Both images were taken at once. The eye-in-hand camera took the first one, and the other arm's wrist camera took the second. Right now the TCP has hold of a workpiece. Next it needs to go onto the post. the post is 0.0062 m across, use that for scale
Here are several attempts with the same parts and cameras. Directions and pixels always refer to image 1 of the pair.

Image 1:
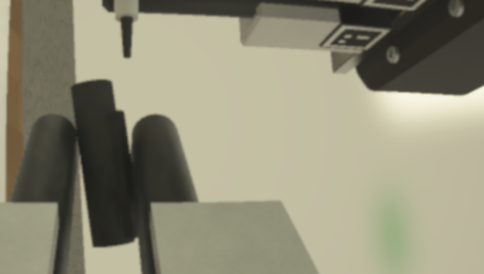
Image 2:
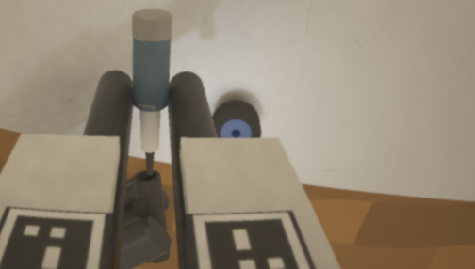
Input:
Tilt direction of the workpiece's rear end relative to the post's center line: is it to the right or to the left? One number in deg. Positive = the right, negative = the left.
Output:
7.8

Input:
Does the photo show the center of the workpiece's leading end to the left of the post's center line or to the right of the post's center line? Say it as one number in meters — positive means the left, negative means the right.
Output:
0.008

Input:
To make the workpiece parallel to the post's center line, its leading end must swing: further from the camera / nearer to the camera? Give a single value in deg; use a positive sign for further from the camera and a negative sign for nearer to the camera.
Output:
7.1

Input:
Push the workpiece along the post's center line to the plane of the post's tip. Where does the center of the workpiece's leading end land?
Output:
[91, 55]

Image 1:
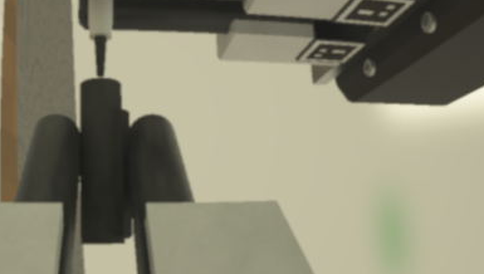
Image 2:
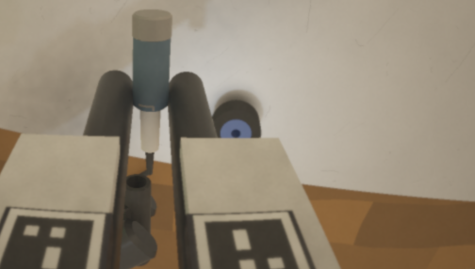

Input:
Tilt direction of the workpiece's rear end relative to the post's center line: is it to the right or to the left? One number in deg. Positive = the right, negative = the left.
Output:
0.7

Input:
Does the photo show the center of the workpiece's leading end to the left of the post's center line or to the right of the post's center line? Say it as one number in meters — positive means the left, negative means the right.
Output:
0.000

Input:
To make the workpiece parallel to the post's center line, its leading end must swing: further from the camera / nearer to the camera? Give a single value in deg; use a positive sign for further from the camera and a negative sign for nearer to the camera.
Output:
0.0

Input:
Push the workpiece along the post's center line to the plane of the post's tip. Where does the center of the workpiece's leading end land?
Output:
[100, 69]

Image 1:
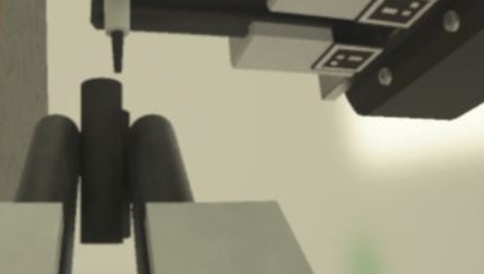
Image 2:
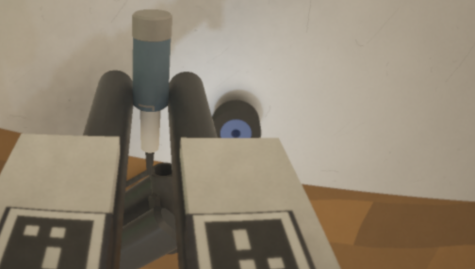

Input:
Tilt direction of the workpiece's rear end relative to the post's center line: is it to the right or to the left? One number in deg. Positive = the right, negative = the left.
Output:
-0.4

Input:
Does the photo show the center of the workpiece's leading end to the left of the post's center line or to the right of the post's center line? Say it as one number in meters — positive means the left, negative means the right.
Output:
0.004

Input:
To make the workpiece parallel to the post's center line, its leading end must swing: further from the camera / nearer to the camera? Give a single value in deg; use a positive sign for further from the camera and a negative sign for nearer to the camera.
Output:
5.1

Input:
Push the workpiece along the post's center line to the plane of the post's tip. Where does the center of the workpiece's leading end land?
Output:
[101, 80]
